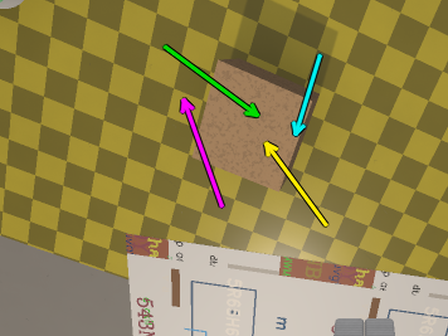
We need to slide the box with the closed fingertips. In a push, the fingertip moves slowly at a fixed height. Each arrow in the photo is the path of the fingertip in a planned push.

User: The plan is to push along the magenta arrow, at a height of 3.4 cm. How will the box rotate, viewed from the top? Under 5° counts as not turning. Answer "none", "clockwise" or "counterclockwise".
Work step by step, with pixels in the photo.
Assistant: The push goes from [221, 206] to [184, 100].
In the photo, it goes mostly up.
The center of mass is at [259, 124]. Projected to the push's height, it's at [255, 126].
The push's line passes left of the center of mass.
Pushing up, left of the center of mass, turns it clockwise.
Answer: clockwise
